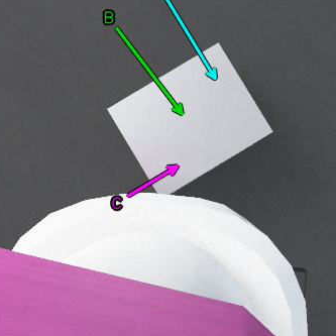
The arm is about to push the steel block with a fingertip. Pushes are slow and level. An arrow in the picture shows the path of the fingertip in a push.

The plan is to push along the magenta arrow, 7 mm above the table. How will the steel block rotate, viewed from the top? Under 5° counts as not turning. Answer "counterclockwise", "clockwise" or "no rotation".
counterclockwise
